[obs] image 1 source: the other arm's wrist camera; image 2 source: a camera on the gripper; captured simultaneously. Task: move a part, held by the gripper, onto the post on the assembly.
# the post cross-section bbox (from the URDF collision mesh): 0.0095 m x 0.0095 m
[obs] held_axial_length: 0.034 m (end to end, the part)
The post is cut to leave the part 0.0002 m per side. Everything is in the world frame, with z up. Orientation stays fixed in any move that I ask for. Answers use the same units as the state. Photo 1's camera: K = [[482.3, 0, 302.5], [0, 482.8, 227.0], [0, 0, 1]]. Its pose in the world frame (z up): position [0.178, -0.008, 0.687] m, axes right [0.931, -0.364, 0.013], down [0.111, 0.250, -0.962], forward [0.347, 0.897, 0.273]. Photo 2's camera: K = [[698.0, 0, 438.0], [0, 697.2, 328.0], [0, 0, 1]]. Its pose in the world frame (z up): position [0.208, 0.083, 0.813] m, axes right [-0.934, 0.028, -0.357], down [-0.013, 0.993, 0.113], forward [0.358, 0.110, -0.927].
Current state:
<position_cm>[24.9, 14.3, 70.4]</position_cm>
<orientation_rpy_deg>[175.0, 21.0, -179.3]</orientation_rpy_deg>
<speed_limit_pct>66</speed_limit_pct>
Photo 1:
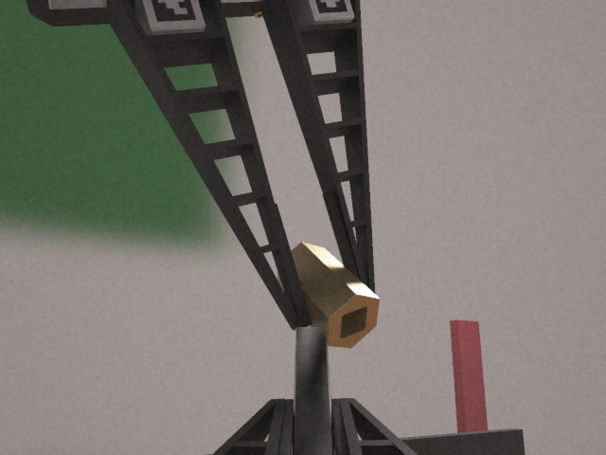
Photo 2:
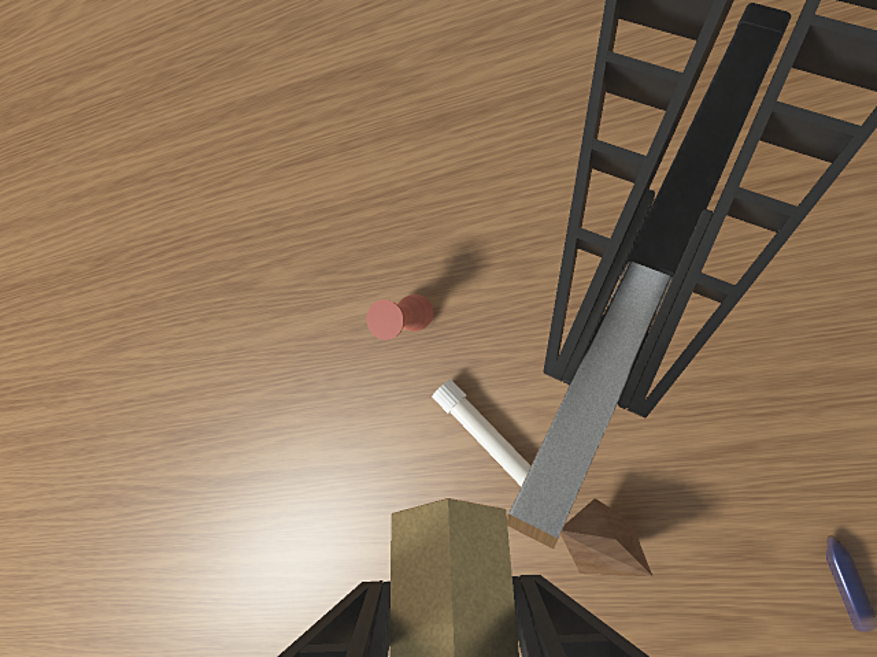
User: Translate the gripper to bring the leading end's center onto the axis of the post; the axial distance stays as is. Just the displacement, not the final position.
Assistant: [-1.2, 0.6, -0.2]

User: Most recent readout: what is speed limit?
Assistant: 66%
